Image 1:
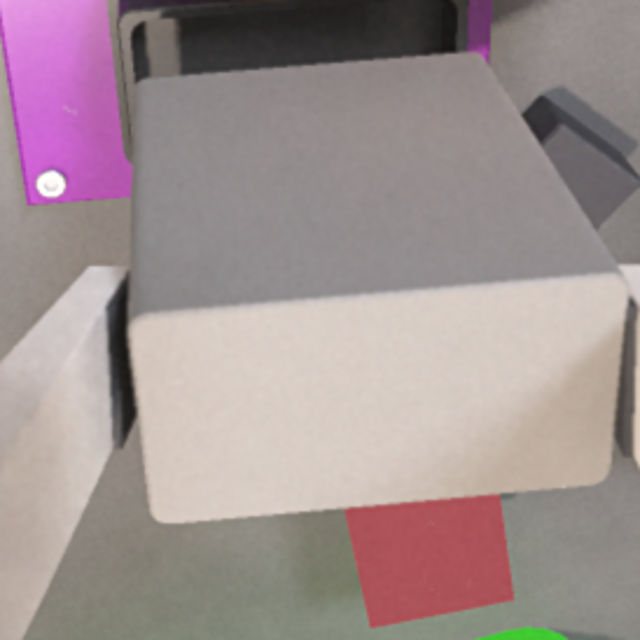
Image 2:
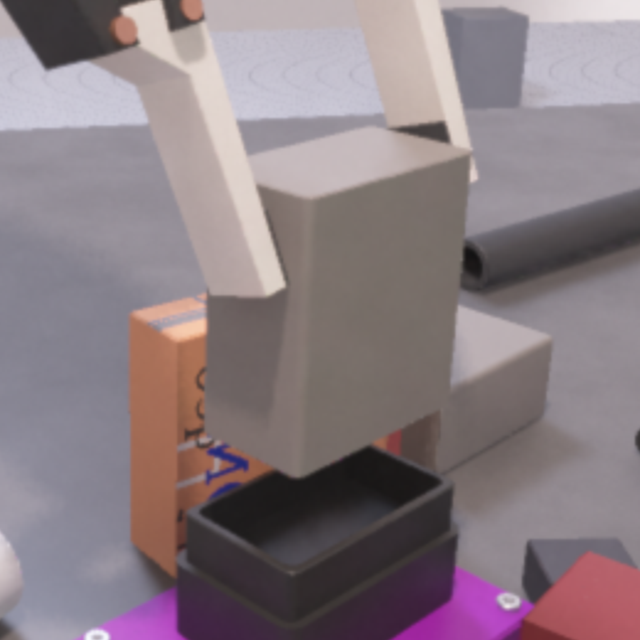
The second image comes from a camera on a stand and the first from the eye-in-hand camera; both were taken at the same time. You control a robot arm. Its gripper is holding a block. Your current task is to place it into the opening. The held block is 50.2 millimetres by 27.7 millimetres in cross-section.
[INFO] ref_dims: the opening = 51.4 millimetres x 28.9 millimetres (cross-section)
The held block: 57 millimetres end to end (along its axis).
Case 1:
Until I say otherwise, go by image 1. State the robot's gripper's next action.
It's lined up and straight, so push it straight in.
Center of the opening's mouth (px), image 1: (297, 93)
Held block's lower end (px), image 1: (312, 151)
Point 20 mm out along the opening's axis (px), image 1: (312, 150)
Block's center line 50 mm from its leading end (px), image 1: (369, 362)
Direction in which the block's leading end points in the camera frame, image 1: [-0.06, -0.44, 0.89]
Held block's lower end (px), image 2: (329, 417)
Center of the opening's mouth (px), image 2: (323, 496)
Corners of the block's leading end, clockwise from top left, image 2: (199, 431), (355, 365), (452, 404), (297, 481)
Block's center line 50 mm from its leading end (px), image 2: (341, 193)
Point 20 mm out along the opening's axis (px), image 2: (327, 415)
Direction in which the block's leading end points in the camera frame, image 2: [-0.01, 0.93, 0.37]
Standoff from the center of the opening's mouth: 19.4 mm
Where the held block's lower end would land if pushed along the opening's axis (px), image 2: (324, 496)
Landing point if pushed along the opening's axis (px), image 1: (297, 95)
